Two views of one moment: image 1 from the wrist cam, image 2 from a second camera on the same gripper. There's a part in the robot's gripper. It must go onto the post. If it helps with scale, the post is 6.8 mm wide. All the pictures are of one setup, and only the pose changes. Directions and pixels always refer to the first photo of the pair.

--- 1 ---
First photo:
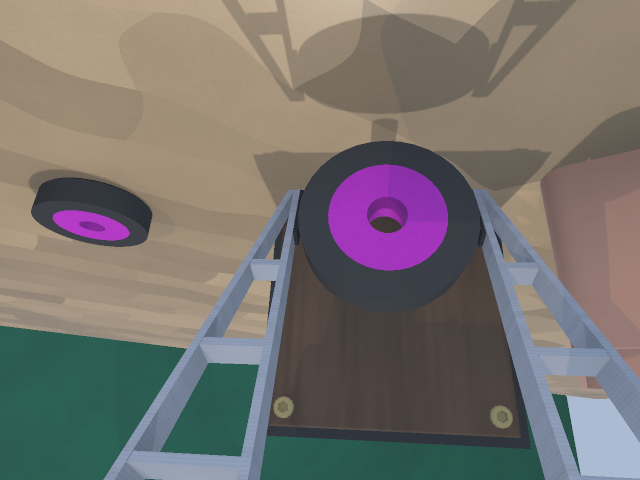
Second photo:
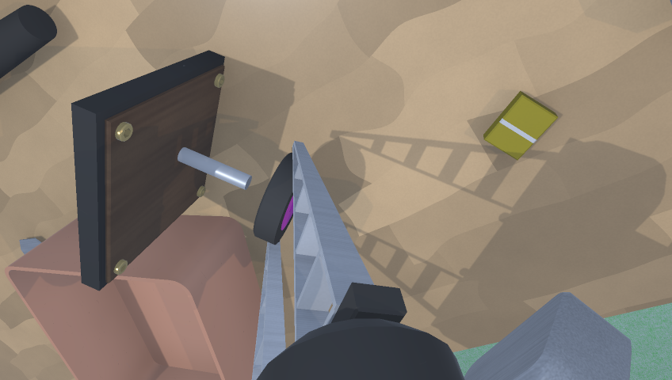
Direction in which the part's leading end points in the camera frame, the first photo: [0.08, 0.40, 0.91]

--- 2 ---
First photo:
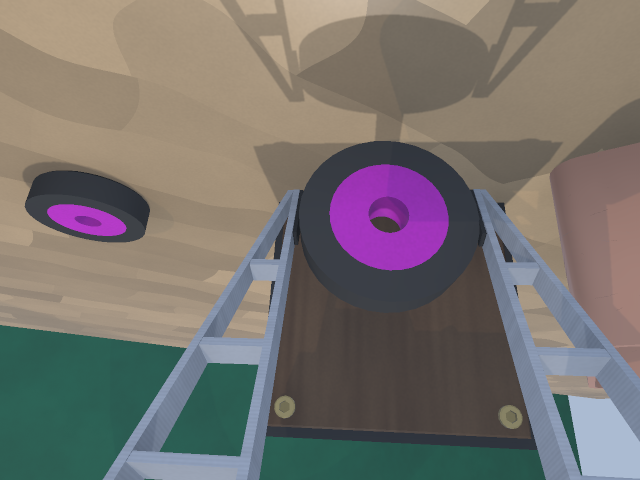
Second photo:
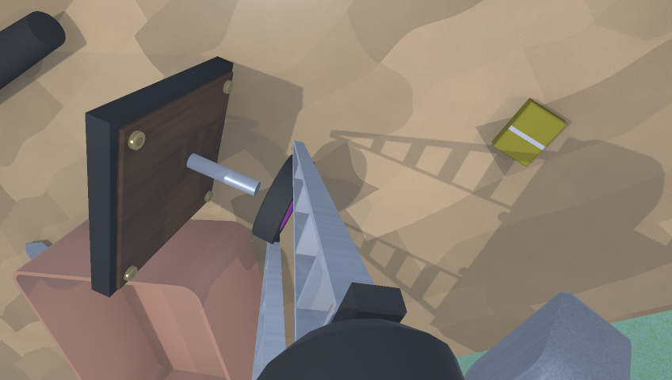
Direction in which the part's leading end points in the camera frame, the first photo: [0.00, 0.41, 0.91]
